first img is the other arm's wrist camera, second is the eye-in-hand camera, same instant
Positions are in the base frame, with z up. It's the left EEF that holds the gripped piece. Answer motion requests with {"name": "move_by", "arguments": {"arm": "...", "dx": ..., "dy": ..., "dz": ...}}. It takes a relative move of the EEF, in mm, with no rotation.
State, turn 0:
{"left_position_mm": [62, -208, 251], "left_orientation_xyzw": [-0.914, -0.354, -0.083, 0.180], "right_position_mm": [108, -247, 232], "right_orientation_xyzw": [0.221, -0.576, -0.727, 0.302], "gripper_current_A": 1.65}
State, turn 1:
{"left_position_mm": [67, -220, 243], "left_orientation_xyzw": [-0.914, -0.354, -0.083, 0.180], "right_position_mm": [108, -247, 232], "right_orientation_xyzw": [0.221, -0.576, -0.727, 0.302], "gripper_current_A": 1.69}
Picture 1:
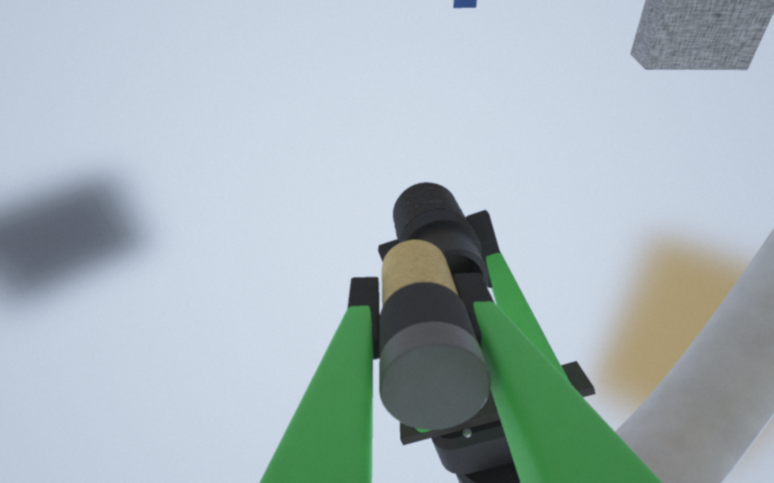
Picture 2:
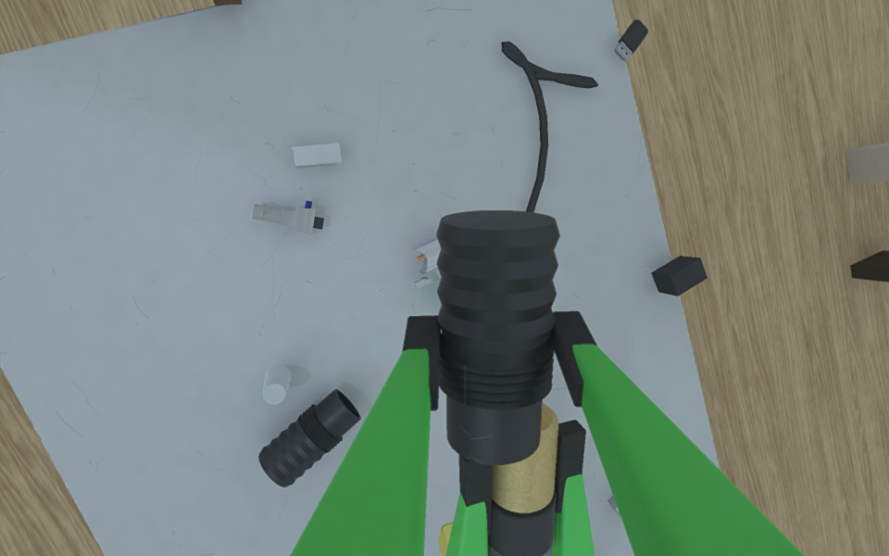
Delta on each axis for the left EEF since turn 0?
[5, -12, -8]

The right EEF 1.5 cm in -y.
{"name": "move_by", "arguments": {"arm": "right", "dx": 0, "dy": -15, "dz": 0}}
